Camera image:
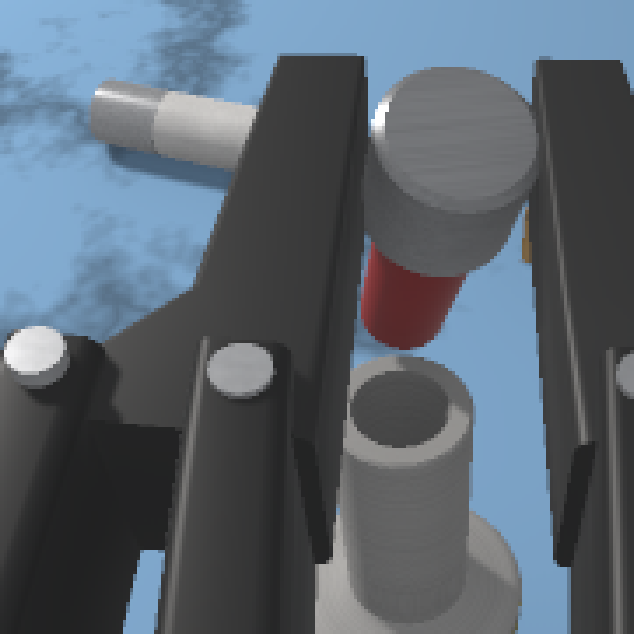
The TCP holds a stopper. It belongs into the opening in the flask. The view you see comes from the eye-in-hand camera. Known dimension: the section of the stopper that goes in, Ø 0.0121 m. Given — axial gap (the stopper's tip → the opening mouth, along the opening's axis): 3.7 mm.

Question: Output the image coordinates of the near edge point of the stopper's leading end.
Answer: [401, 349]
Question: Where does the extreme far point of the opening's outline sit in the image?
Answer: [399, 370]
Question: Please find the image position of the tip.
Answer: [402, 310]
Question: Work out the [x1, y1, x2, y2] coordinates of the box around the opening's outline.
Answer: [350, 370, 450, 447]
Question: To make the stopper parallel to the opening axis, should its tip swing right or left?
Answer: Right
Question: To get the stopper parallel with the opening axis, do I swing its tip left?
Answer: No
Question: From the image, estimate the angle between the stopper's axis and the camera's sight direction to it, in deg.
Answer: 24°
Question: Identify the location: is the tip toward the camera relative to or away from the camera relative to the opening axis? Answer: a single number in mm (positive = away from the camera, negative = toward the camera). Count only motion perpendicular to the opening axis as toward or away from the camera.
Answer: +13.7
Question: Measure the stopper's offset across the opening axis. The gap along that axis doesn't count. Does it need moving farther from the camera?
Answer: No.
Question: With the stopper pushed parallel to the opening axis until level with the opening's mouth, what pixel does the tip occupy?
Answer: [403, 328]
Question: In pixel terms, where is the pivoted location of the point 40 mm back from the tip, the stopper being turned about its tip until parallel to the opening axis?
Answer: [397, 55]
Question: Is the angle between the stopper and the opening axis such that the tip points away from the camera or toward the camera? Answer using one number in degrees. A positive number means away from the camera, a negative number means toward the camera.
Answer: +21
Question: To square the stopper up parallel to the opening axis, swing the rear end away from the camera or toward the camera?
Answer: Away
